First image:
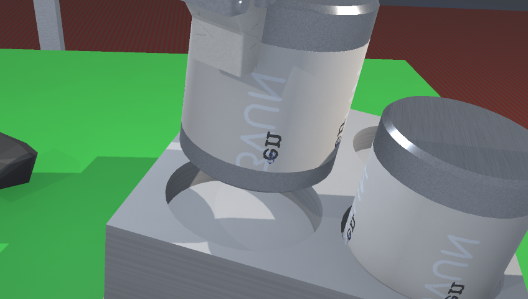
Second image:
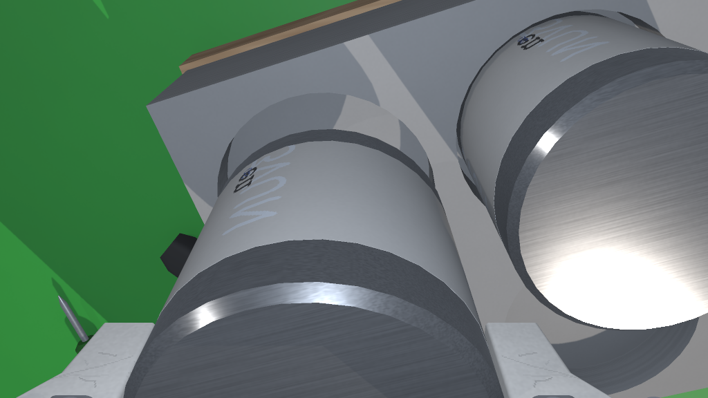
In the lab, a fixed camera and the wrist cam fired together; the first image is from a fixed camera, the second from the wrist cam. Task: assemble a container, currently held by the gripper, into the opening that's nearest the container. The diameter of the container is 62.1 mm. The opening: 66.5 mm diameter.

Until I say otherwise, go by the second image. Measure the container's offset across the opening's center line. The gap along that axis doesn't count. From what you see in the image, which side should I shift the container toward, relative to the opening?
The left
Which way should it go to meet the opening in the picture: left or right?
Left
